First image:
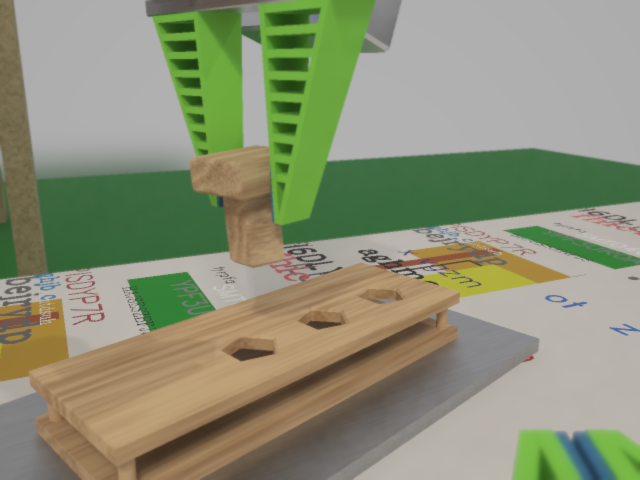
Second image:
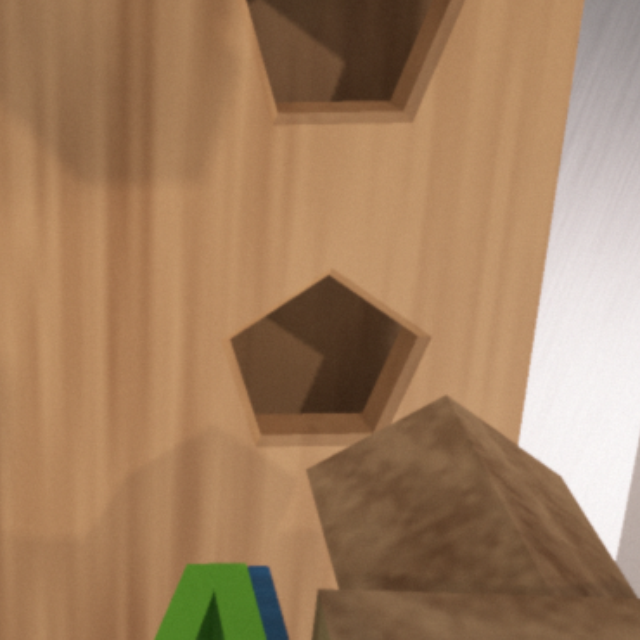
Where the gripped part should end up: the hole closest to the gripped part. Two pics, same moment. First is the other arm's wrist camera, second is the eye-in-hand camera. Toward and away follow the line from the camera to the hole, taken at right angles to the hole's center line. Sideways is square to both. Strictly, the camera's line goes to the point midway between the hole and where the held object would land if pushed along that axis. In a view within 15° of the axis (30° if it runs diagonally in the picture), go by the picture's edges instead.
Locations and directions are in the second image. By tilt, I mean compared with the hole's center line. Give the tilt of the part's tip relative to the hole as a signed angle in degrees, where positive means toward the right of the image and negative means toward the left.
+4°
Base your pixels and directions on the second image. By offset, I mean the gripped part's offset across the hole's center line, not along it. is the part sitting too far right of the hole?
yes
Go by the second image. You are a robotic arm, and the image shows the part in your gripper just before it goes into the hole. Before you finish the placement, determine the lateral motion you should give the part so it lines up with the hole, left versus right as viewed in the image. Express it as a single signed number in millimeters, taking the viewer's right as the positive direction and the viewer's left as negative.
-2.7 mm
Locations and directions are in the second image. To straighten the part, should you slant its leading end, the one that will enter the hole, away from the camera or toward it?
away
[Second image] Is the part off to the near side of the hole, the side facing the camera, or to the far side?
near
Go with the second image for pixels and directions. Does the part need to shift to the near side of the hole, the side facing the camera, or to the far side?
far
